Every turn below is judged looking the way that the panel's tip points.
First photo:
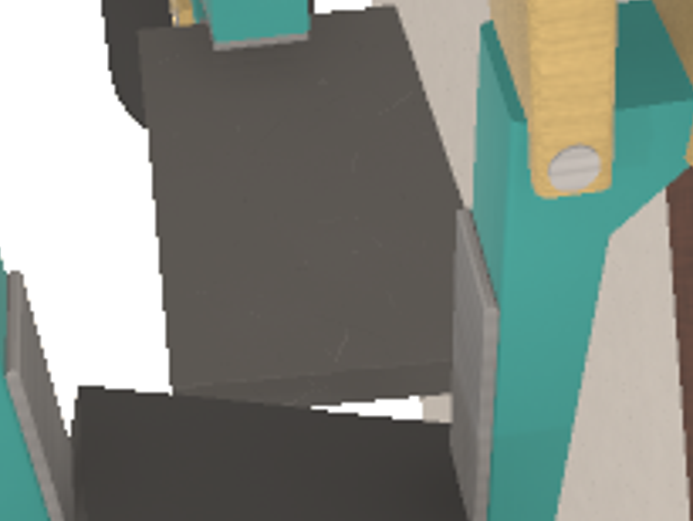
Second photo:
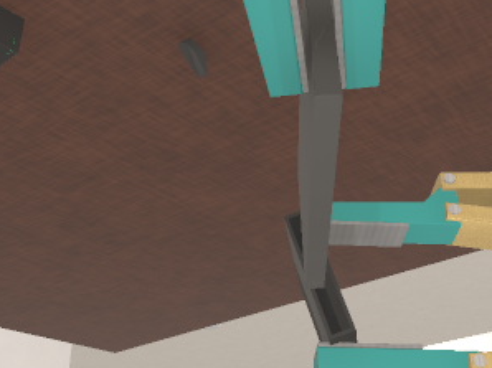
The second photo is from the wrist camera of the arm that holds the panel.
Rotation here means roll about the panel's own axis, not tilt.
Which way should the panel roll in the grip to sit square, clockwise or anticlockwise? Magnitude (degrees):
0°
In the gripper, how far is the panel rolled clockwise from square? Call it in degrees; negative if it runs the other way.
0
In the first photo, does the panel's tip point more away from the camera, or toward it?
toward
